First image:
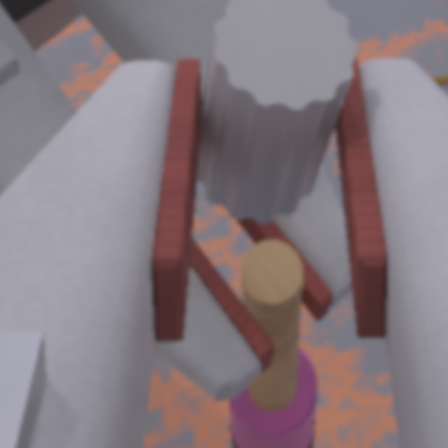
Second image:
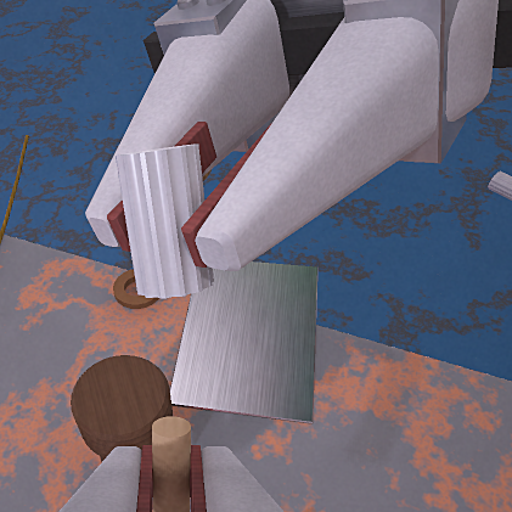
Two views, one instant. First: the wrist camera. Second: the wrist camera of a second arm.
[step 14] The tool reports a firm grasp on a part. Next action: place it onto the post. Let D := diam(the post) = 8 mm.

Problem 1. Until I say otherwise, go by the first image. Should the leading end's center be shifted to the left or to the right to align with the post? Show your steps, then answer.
Leading end at (255, 161), post at (271, 271)
Gap along the axis ≈ 30.7 mm
Pushed straight on, it lands at (258, 263)
Its miss has a component of 13.2 px to the left
Scale that way ≈ 7.67 px/mm
Offset = 13.2 / 7.67 = 1.7 mm
Answer: Right

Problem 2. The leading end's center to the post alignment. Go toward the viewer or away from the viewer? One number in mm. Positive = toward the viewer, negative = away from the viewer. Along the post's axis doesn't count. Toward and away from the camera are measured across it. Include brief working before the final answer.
The first image: leading end at (255, 161), post at (271, 271)
The second image: leading end at (175, 286), post at (171, 426)
Let g be the gap along the axis, d the offset away from the first image's camera, and s the offset to the right in the first image
s ≈ -1.7 mm
In the first image it looks 11.1 mm out along the axis: 0.33 g + 0.94 d + 0.02 s = 11.1
In the second image it looks 24.9 mm out along the axis: 0.84 g - 0.42 d + 0.33 s = 24.9
Solving: g = 30.8 mm, d = 1.0 mm
Answer: 1.0

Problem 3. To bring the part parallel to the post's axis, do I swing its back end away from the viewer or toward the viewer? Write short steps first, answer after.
Leading end at (255, 161)
20 mm back along its center line: (280, 64)
If it were straight, that would be at (252, 72)
The difference has a component of 8.7 px away from the viewer
At about 9.25 px/mm, that's 8.7 / 9.25 = 0.9 mm
Its back end leans asin(0.9 / 20) = 3° that way, so its leading end points toward the viewer
Answer: Toward

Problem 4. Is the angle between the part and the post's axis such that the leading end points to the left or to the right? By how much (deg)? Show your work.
Leading end at (255, 161)
20 mm back along its center line: (280, 64)
If it were straight, that would be at (252, 72)
The difference has a component of 27.5 px to the right
At about 10.19 px/mm, that's 27.5 / 10.19 = 2.7 mm
Its back end leans asin(2.7 / 20) = 8° that way, so its leading end points to the left
Answer: Left, 8°
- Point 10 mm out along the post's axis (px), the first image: (271, 241)
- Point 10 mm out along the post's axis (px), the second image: (171, 383)
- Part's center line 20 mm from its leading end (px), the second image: (159, 173)
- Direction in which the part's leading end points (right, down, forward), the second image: [0.13, 0.94, 0.33]
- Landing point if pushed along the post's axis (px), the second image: (175, 431)

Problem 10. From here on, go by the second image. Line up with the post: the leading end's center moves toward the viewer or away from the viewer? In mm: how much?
Away, 1.8 mm

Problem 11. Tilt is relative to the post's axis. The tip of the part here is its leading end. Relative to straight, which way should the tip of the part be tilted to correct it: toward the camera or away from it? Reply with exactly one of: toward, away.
away

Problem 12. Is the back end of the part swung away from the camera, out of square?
Yes
